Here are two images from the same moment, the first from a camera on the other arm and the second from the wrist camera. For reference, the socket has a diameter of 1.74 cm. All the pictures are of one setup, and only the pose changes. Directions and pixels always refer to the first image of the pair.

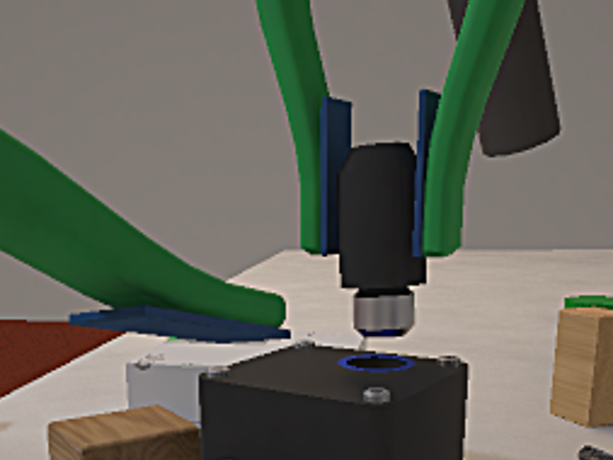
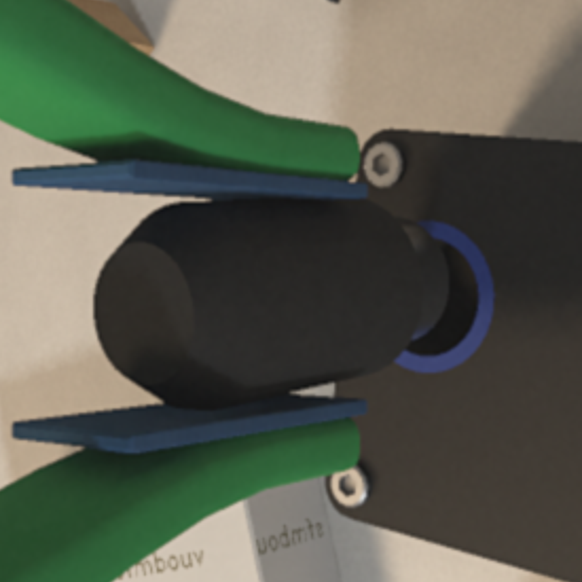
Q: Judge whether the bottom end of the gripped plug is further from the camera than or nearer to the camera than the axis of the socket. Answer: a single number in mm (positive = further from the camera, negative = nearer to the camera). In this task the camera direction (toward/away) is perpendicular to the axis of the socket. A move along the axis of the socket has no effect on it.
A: -2.7
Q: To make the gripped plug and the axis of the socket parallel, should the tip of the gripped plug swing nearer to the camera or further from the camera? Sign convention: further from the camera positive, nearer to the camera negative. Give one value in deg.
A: 4
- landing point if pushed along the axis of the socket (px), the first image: (383, 364)
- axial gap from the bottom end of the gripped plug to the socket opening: 8.6 mm

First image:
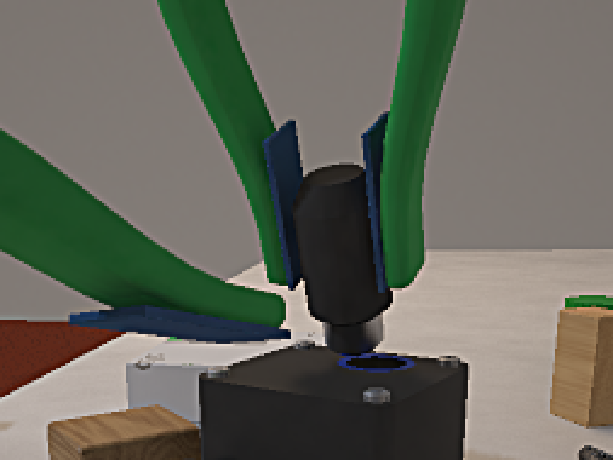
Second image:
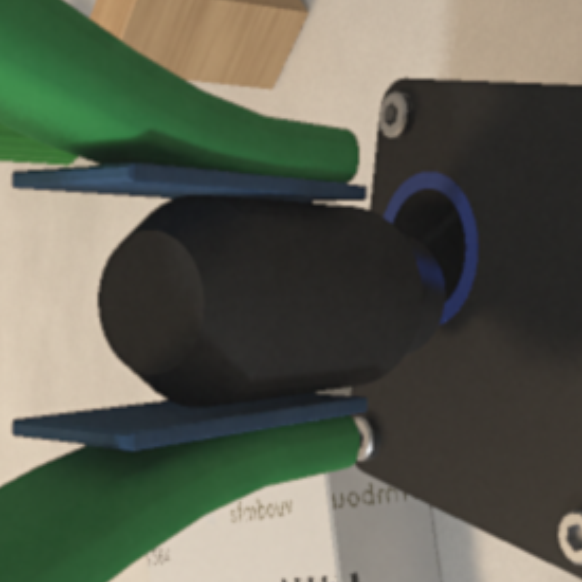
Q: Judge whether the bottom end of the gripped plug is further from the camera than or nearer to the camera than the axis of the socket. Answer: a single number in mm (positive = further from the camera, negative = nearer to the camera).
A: 2.0
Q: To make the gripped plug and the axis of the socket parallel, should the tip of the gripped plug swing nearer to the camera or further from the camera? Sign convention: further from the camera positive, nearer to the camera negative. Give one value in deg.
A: -19
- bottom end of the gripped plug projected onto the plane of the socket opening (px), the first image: (355, 361)
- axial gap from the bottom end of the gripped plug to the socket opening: 4.5 mm
